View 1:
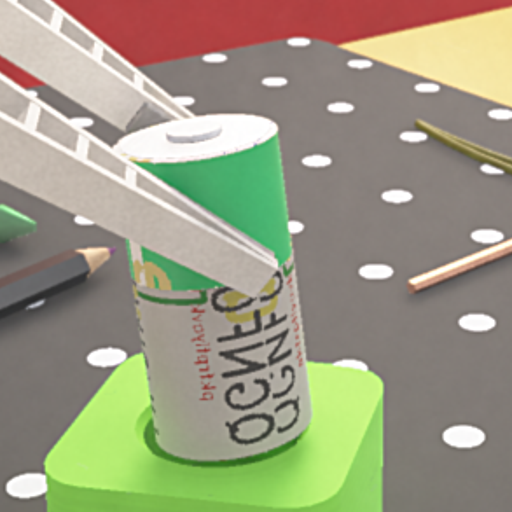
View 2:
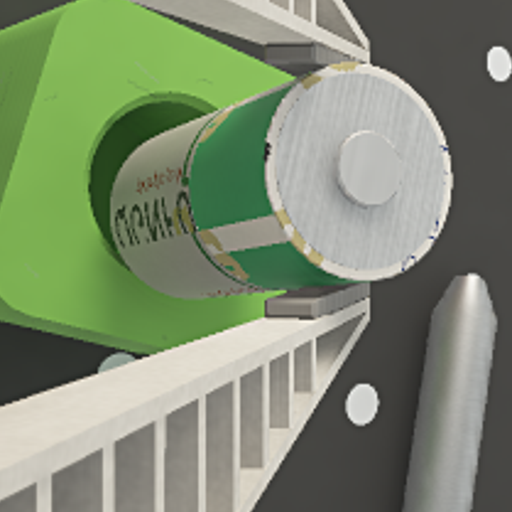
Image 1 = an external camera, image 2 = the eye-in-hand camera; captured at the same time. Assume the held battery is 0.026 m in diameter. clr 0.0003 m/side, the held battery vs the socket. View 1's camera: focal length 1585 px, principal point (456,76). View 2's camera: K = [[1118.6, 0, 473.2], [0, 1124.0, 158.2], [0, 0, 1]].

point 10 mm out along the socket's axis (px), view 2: (209,183)
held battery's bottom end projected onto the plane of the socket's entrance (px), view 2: (187,214)
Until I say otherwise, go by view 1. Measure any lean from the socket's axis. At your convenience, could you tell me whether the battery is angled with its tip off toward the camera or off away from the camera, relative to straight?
Toward
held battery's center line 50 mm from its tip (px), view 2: (365,170)
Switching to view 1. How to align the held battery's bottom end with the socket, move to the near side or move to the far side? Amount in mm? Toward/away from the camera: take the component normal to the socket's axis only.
far side, 4.2 mm
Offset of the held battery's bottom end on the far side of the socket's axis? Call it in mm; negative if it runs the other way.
-4.2
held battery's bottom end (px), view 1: (235,425)
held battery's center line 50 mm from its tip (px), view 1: (194,136)
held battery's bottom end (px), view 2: (192,213)
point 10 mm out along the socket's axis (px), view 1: (222,368)
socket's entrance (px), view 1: (223,422)
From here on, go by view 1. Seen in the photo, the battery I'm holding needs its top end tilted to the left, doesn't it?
No
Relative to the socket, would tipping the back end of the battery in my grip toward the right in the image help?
Yes
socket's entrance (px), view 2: (175,186)
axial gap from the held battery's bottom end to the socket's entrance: 1.6 mm
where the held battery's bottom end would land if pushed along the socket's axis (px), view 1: (235,434)
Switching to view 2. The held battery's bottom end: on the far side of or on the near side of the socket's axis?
far side
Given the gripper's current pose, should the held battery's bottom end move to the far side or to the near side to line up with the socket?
near side
